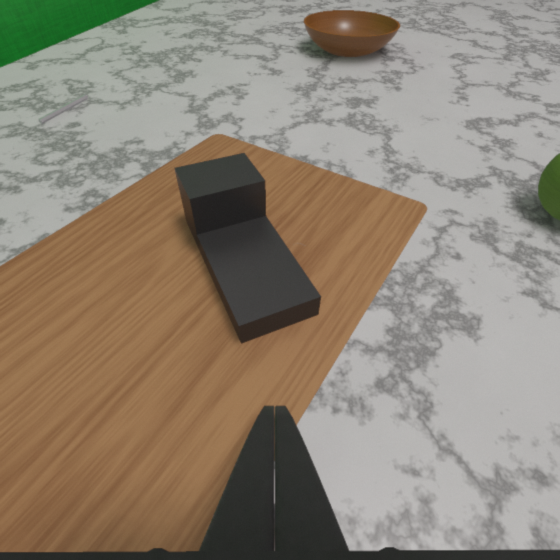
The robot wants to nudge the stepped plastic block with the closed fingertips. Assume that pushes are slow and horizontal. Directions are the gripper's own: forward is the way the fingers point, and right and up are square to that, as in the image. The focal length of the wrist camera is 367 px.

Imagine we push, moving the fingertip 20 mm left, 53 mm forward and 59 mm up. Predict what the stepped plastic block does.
It slides along with almost no turn.

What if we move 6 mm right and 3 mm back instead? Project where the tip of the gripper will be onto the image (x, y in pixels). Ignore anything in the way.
(289, 417)

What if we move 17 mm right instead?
(313, 414)

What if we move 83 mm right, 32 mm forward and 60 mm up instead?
(432, 278)
